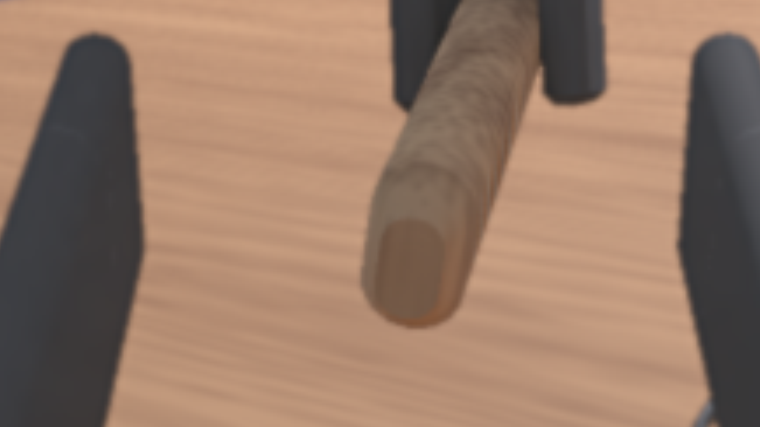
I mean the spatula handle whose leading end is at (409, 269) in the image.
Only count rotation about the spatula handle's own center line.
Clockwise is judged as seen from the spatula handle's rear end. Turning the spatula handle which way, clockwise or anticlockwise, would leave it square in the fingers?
clockwise

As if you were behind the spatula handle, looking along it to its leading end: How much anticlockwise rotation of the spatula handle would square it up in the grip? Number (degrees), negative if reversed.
-15

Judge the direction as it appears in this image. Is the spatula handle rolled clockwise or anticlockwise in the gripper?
clockwise
